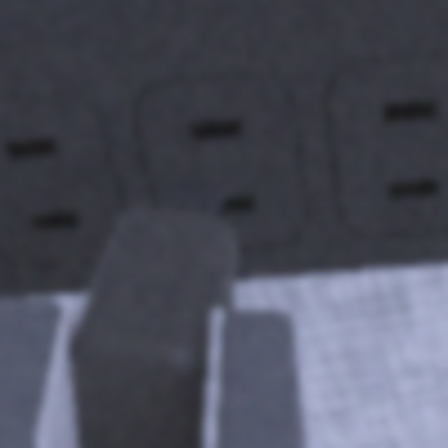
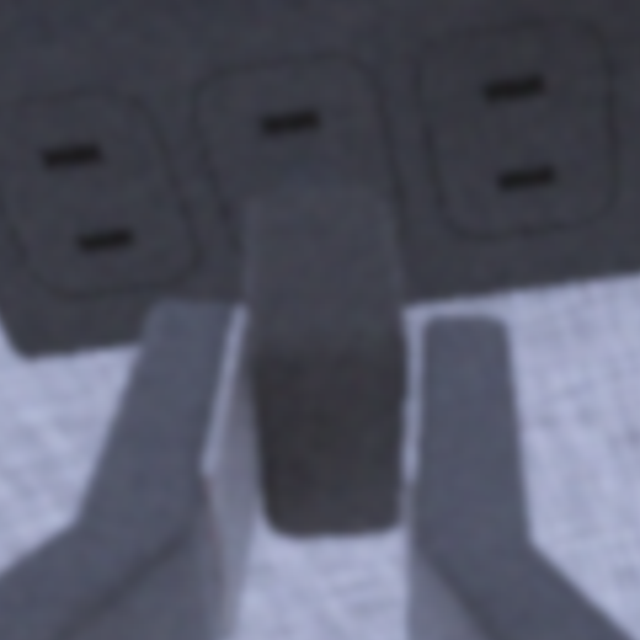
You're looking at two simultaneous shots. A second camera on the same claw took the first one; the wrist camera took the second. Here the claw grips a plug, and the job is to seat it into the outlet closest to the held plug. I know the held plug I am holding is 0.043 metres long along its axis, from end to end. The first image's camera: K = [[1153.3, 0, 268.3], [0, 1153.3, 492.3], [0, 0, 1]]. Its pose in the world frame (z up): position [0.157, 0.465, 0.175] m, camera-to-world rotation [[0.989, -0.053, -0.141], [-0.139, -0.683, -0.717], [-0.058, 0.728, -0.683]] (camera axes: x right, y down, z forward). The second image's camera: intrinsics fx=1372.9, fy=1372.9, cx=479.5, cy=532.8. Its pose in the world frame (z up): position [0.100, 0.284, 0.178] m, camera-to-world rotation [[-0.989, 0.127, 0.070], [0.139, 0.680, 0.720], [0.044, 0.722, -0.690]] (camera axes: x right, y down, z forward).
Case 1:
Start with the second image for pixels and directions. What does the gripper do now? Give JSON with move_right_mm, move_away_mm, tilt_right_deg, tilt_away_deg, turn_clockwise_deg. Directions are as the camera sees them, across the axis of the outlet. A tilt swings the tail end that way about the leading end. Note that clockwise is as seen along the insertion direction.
{"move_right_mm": -1.6, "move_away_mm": 1.9, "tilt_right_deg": -5, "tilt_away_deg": 1, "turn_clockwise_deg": -11}

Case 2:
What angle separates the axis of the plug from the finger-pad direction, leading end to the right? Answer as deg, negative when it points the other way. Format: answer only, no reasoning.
-8
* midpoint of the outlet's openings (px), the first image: (223, 168)
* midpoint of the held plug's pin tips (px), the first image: (203, 223)
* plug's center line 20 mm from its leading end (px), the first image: (174, 309)
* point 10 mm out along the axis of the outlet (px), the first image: (217, 206)
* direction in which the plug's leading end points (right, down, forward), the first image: [0.15, -0.73, 0.67]
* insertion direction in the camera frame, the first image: [0.06, -0.73, 0.68]
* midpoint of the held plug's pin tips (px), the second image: (312, 209)
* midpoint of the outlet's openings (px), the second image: (302, 167)
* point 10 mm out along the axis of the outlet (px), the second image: (298, 211)
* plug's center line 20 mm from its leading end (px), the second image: (322, 308)
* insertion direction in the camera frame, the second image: [-0.04, -0.72, 0.69]
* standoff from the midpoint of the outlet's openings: 12 mm
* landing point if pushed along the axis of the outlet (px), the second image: (316, 156)
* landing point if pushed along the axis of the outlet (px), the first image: (210, 177)

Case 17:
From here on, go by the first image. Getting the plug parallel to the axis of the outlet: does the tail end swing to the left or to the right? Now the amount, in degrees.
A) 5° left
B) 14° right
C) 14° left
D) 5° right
D

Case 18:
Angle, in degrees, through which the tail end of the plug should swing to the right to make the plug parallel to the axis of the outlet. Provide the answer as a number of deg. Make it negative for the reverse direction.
5
